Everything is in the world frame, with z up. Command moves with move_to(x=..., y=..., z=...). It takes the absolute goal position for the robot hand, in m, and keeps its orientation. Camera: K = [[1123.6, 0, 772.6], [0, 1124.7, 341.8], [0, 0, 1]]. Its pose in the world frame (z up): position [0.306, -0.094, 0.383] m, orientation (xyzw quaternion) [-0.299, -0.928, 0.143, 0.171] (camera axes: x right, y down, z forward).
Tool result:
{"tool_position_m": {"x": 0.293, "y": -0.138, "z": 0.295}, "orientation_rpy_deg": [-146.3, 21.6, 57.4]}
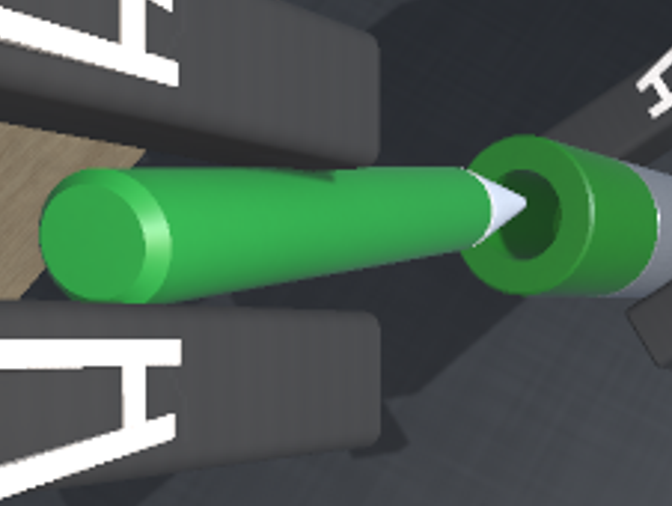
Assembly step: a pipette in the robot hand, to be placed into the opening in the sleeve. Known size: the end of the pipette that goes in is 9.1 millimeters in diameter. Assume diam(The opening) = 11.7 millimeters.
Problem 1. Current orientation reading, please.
[-146.3, 21.6, 57.4]
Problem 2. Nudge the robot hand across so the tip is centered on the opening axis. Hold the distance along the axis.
move_to(x=0.294, y=-0.137, z=0.294)
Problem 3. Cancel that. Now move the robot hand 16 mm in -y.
move_to(x=0.293, y=-0.154, z=0.295)
